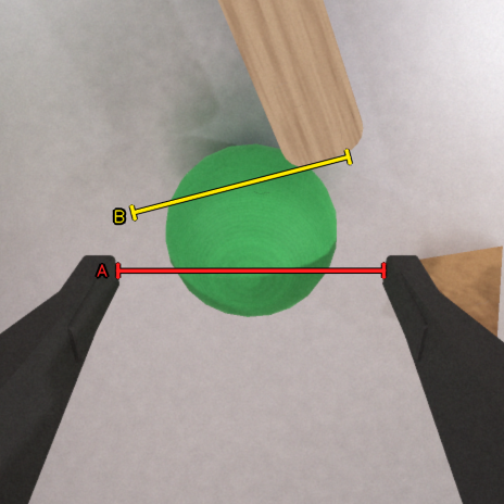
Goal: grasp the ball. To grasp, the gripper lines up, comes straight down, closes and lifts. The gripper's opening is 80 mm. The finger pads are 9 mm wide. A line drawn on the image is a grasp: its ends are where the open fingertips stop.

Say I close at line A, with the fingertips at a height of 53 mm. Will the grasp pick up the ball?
No.
